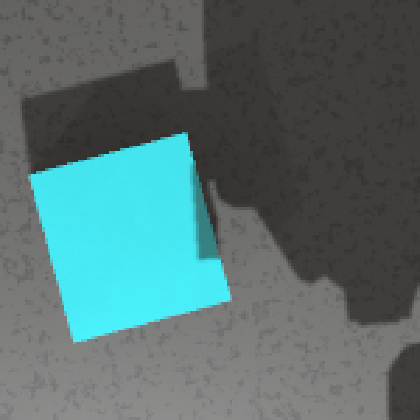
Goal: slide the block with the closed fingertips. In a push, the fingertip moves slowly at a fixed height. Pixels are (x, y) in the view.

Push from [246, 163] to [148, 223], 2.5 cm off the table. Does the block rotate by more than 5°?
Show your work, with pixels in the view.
In the view, it goes mostly left.
The center of mass is at [127, 235].
The push's line passes through the center of mass.
Pushing left, through the center of mass, slides it with almost no turn.
Answer: No.
